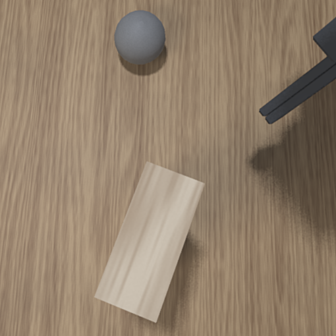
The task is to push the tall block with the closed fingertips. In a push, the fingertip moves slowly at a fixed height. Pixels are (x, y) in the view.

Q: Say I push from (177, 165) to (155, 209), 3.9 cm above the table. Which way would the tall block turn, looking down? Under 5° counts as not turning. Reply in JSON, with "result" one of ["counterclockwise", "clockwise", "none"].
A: {"result": "none"}

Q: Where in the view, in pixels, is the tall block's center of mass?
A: (142, 238)
